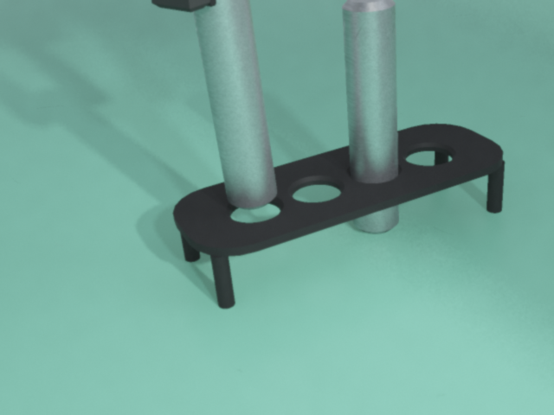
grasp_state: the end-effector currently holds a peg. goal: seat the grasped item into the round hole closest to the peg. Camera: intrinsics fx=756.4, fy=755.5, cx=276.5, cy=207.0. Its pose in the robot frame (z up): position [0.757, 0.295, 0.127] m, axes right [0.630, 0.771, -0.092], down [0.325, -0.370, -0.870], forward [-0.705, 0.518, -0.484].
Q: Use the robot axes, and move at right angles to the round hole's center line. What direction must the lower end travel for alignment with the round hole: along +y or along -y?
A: -y
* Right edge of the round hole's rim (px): (279, 204)
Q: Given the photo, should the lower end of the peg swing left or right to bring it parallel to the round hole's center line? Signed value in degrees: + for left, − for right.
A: 2
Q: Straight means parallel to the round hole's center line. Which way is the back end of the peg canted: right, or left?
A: It's canted left.
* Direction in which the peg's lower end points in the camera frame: [0.12, 0.84, 0.53]
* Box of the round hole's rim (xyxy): [229, 195, 280, 220]
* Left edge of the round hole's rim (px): (229, 210)
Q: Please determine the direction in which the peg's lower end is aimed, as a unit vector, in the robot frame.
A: [-0.02, 0.06, -1.00]
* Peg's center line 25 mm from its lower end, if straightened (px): (243, 121)
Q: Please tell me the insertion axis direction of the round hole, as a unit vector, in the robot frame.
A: [0.00, 0.00, -1.00]
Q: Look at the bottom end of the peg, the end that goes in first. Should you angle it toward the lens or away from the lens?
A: toward
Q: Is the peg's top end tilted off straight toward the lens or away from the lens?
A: Toward the lens, 3 degrees.
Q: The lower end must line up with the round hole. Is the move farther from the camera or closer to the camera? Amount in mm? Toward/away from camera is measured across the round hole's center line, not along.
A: 1.9 mm closer
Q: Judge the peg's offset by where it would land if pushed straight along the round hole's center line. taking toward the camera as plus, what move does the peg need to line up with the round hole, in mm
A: +1.9 mm
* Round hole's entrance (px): (254, 207)
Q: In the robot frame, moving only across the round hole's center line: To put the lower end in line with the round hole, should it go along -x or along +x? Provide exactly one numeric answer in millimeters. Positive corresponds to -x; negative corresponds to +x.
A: -1.7
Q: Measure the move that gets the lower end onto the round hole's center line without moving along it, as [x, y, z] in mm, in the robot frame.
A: [1.7, -0.9, 0.0]
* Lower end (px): (253, 199)
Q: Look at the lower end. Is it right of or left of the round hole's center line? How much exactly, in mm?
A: 0.2 mm left
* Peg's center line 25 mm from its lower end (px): (240, 123)
